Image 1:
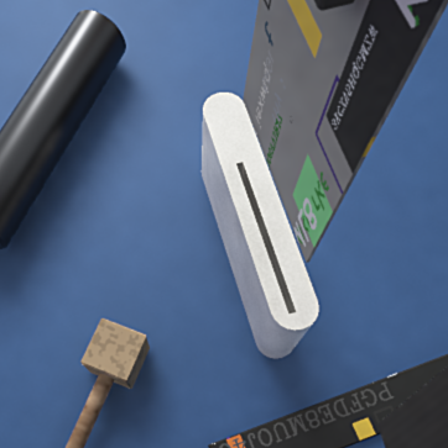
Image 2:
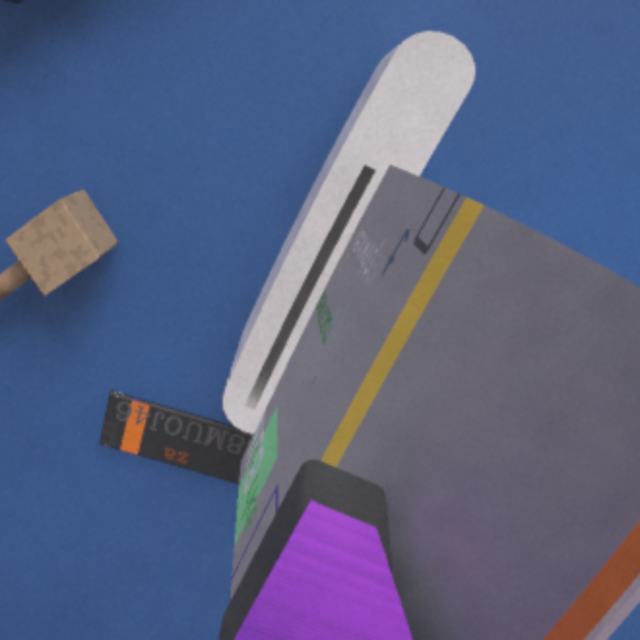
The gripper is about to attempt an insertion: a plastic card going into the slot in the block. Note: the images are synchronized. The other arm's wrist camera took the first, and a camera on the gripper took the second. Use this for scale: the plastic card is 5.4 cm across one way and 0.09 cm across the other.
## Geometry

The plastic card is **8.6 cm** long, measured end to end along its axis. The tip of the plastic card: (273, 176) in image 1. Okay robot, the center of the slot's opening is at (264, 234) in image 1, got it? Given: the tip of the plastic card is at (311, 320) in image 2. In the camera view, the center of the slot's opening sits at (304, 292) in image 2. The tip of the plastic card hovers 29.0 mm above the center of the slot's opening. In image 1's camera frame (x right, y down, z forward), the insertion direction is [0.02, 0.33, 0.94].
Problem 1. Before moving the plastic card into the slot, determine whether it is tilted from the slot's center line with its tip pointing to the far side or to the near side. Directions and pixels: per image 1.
Near side
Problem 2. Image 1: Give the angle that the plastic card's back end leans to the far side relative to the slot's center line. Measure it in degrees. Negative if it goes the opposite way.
3
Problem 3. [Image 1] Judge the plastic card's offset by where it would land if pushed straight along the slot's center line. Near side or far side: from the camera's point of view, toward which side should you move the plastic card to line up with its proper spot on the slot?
Near side
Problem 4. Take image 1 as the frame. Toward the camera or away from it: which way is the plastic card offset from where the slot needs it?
Away
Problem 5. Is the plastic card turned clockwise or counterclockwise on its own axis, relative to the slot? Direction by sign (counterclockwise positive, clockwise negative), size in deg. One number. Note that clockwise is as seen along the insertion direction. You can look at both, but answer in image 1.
0
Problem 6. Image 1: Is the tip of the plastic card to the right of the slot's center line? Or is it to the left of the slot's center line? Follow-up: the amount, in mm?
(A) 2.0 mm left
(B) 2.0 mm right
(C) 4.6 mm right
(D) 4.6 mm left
A
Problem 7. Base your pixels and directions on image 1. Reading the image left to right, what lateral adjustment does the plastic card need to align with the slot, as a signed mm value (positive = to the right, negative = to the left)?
+2.0 mm
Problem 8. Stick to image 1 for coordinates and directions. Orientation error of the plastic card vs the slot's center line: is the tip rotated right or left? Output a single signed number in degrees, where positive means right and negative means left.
-1
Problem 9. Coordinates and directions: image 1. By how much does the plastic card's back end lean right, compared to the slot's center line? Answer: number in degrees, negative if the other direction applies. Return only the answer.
1
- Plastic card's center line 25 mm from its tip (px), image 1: (292, 113)
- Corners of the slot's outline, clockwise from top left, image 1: (235, 163), (242, 161), (296, 312), (288, 314)
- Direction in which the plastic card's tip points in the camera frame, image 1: [-0.01, 0.37, 0.93]
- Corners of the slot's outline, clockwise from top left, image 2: (364, 164), (376, 170), (254, 410), (244, 406)
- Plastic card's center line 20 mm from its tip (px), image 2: (317, 365)
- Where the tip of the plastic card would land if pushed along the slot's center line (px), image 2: (312, 276)
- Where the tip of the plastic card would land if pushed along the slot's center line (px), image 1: (261, 224)
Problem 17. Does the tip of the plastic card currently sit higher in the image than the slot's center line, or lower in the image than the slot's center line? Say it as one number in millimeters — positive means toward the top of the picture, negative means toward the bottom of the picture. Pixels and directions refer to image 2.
3.3
